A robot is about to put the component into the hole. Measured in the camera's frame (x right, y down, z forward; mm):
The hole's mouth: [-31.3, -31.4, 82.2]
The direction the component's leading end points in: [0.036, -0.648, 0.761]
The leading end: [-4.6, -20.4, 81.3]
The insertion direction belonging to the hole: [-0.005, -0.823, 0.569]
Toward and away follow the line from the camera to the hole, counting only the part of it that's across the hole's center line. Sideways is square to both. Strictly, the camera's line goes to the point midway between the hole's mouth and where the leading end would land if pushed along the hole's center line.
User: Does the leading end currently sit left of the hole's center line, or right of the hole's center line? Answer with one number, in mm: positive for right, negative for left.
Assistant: 27.0

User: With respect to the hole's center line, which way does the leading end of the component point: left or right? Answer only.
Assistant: Right

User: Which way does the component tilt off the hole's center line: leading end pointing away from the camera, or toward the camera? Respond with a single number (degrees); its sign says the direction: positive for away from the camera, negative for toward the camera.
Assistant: 13
